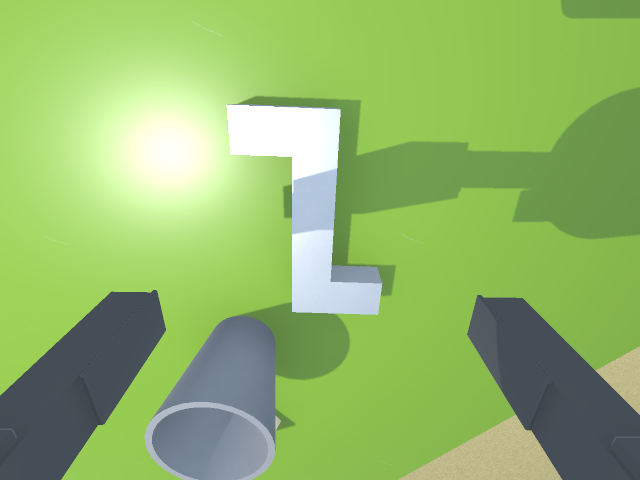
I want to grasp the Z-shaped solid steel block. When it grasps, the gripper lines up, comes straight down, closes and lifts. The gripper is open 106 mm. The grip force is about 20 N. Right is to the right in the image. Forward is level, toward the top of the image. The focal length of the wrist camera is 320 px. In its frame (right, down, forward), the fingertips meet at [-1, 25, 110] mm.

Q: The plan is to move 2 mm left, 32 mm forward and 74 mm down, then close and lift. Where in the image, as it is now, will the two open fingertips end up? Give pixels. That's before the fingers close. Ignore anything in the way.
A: [211, 169] and [418, 173]

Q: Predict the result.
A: It's held firmly, and lifts cleanly.
